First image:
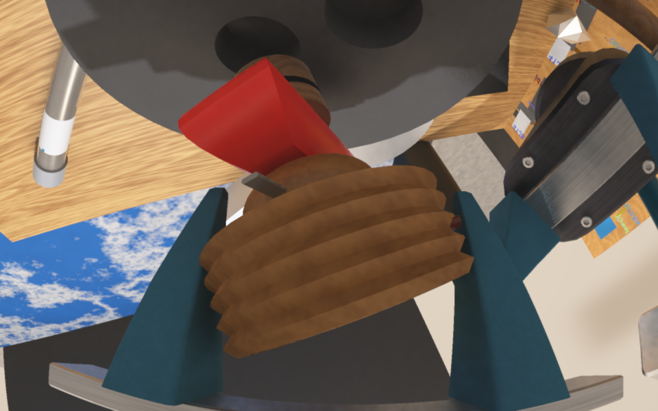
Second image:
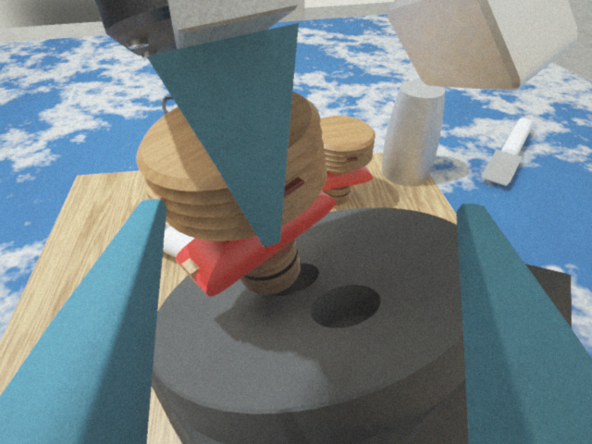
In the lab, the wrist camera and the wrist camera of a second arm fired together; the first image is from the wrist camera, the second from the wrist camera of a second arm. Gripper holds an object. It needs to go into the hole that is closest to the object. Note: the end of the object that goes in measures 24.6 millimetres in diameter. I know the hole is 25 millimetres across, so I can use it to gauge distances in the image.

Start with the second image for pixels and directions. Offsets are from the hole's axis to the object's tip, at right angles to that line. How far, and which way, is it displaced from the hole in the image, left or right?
6.5 mm left
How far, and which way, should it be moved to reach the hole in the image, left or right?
6.5 mm right
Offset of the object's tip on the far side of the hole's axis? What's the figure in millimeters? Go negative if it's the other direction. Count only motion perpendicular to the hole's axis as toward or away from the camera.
-4.1
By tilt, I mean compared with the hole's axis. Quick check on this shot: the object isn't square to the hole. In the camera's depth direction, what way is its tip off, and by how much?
Away from the camera, 21°
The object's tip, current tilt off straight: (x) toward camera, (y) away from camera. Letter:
y
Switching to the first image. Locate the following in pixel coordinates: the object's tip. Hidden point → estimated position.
(269, 86)
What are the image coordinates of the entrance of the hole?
(257, 50)
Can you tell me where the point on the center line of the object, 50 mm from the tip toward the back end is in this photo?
(328, 250)
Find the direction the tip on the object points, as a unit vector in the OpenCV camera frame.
[-0.34, -0.88, 0.35]
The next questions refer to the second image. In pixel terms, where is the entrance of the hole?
(289, 278)
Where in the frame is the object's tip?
(270, 270)
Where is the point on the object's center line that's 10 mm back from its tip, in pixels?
(265, 254)
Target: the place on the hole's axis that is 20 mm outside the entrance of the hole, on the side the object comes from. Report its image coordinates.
(276, 236)
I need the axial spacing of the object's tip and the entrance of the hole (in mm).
8.2 mm
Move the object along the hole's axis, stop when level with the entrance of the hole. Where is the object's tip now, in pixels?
(276, 288)
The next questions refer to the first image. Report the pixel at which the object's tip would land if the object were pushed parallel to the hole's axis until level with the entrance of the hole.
(272, 65)
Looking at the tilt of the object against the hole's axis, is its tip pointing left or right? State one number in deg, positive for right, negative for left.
-20
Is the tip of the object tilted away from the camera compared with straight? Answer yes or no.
yes
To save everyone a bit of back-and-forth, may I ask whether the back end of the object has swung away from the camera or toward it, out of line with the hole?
Toward
